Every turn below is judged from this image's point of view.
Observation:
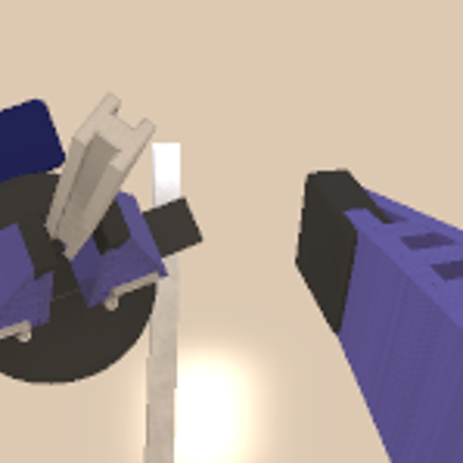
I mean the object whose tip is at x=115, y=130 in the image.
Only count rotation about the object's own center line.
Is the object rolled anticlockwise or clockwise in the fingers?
anticlockwise
